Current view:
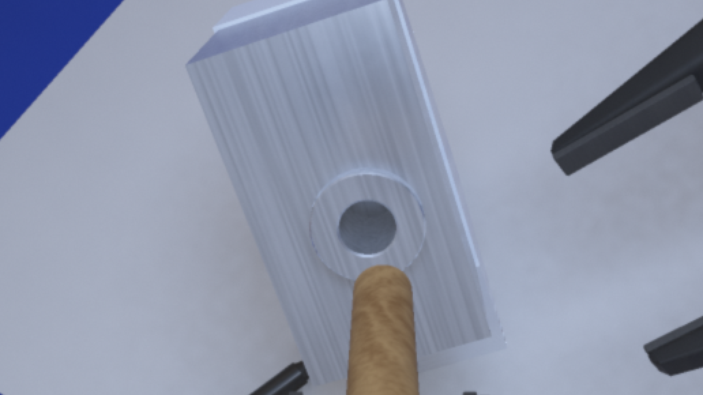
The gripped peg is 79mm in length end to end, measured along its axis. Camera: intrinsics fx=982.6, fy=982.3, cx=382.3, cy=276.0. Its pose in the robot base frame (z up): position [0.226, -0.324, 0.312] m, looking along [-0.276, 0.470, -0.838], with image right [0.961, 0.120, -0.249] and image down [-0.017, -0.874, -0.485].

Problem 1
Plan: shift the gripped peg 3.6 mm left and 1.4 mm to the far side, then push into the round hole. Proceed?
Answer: Yes. It's already straight, so go ahead.
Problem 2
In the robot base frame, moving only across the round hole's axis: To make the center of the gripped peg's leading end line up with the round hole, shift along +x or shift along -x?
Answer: -x
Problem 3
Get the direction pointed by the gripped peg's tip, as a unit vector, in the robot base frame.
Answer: [-0.25, 0.78, -0.58]
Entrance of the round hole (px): (367, 228)
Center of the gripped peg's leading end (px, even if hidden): (382, 290)
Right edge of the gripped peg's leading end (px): (409, 291)
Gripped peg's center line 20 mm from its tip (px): (382, 335)
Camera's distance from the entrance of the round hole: 23.5 cm
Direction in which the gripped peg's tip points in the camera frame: [0.00, -0.39, 0.92]
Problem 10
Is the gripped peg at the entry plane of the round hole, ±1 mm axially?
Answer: No
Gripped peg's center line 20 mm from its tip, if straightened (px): (382, 335)
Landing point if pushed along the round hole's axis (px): (382, 223)
